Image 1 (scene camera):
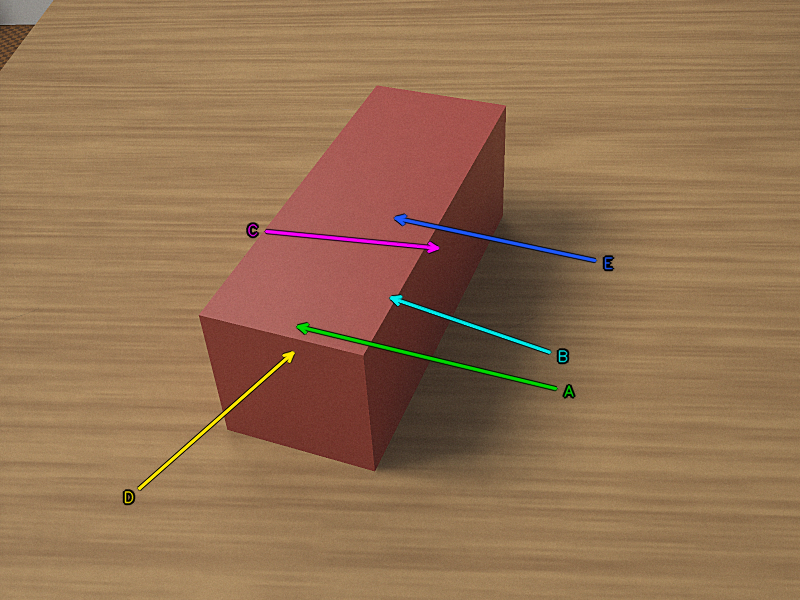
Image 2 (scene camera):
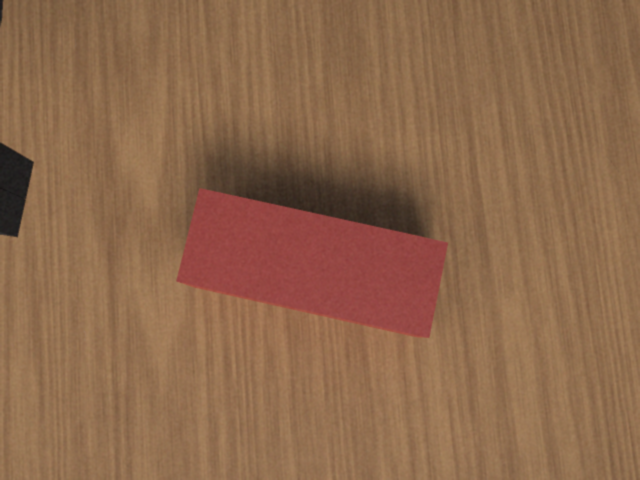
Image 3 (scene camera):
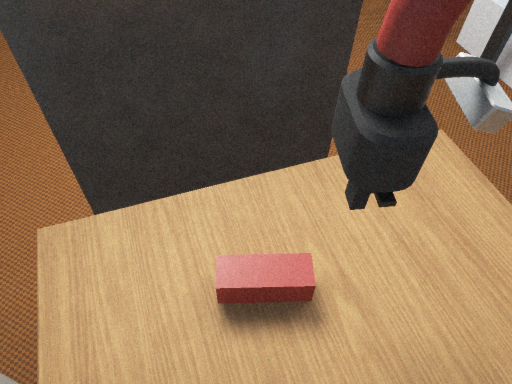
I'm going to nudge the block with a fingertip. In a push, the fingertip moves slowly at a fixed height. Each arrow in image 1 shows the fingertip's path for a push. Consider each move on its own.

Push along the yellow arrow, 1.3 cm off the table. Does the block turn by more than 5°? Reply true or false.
false

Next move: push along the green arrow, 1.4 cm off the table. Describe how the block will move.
It slides, and turns clockwise by about 40° (seen from above).

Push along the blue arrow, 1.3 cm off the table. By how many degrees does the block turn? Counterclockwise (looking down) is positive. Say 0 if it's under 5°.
35
